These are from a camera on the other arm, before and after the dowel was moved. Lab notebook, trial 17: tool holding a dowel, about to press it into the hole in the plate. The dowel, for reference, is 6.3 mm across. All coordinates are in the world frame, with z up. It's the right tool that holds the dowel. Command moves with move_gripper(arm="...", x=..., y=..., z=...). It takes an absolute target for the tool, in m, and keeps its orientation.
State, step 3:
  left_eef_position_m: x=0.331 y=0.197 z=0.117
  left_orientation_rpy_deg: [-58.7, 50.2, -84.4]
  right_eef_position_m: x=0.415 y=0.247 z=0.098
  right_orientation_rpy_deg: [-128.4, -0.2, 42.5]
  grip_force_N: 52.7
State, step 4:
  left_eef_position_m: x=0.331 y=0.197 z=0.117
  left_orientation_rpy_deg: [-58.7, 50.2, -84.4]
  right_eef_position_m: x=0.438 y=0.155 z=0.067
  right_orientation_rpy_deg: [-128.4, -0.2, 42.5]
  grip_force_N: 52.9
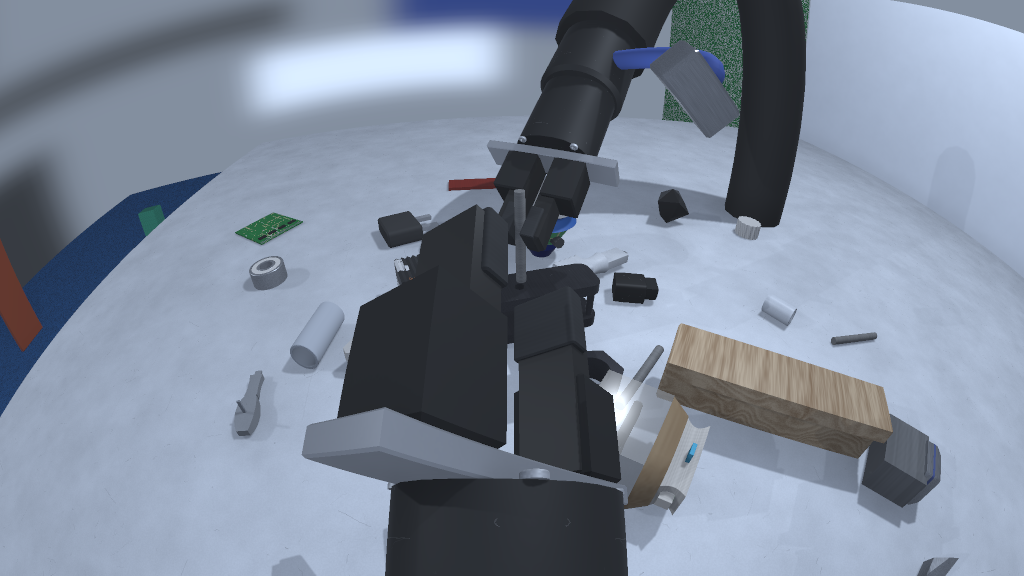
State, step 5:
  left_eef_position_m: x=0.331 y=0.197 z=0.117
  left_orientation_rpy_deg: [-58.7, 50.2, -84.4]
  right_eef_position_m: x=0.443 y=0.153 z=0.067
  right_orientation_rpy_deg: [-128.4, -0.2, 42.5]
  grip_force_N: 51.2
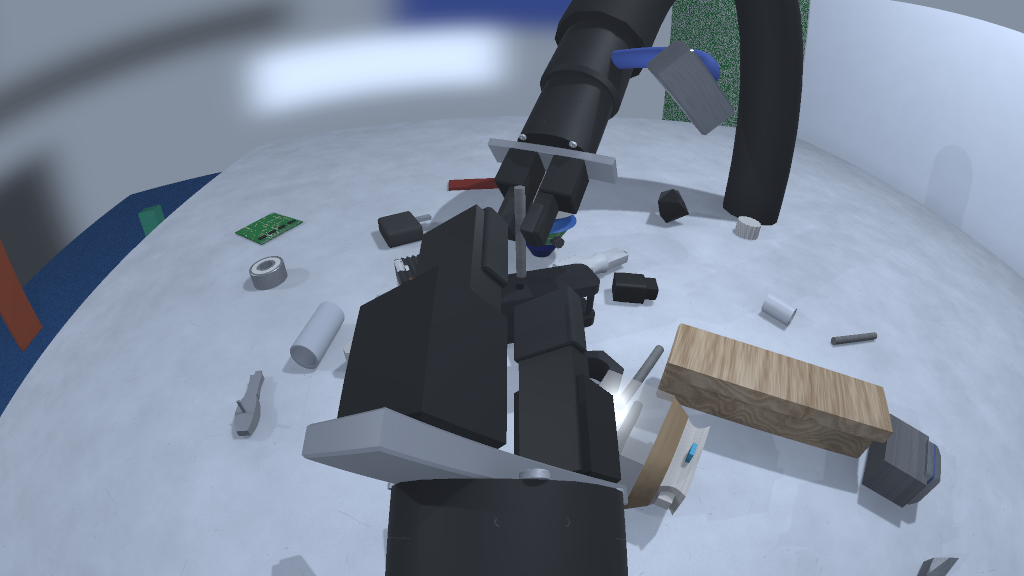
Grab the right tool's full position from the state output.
x=0.443 y=0.153 z=0.067
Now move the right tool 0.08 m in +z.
move_gripper(arm="right", x=0.443, y=0.153, z=0.147)
